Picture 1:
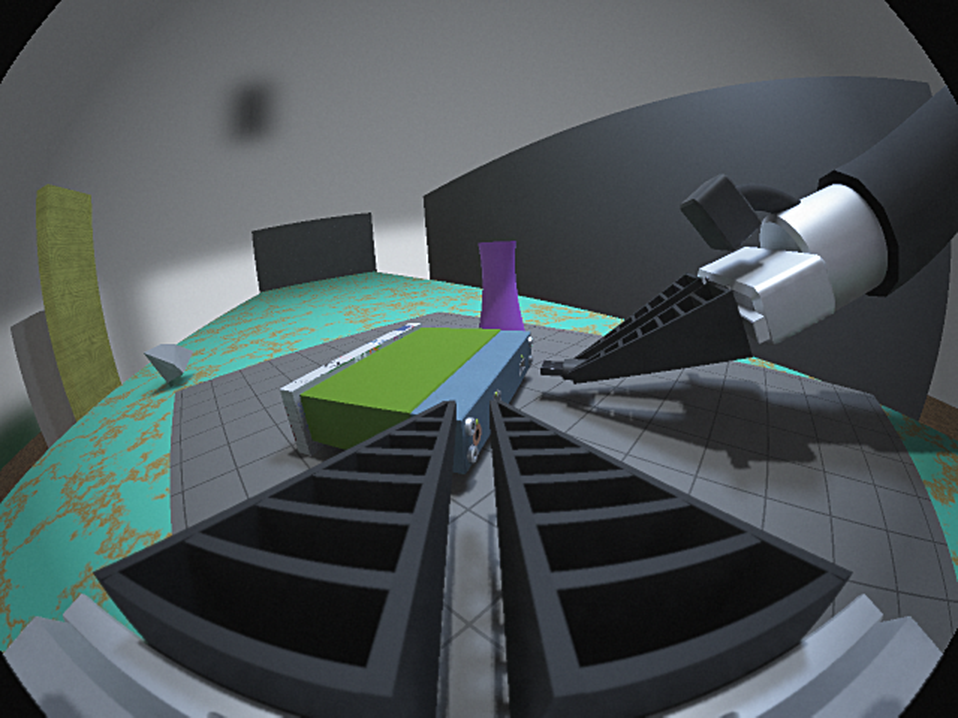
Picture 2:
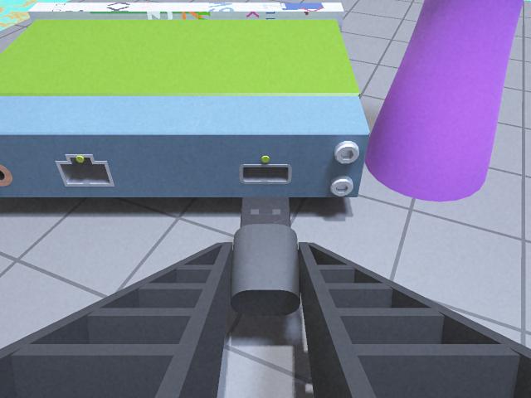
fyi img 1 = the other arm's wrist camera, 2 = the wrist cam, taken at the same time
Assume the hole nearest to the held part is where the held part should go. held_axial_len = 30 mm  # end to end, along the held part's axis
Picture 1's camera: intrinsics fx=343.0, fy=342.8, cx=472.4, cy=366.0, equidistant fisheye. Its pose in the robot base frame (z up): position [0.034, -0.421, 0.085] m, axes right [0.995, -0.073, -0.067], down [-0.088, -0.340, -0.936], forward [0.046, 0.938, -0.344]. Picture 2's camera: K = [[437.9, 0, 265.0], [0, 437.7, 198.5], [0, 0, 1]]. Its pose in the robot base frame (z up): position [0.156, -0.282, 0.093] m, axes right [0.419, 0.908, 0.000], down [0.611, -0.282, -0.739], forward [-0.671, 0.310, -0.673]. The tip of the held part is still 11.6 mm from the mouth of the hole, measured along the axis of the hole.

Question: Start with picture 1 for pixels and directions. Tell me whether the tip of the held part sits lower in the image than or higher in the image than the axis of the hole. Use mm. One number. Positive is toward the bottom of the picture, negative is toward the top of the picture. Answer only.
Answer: 0
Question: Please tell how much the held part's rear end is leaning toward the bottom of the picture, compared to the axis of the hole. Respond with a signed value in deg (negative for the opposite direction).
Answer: 0
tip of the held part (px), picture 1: (542, 367)
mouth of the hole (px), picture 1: (522, 366)
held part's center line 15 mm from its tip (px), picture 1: (568, 369)
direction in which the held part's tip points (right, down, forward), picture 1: [-0.93, -0.06, 0.35]
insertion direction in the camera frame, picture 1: [-0.93, -0.06, 0.35]
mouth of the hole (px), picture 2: (265, 174)
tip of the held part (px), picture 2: (265, 202)
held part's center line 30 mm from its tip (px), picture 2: (265, 301)
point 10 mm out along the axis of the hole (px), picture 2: (265, 198)
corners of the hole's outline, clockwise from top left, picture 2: (242, 166), (288, 166), (287, 181), (242, 181)
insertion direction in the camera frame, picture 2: [0.00, -0.67, 0.74]
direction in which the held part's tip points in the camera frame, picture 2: [0.00, -0.67, 0.74]
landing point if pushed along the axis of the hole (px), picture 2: (265, 174)
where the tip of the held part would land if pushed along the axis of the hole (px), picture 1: (522, 366)
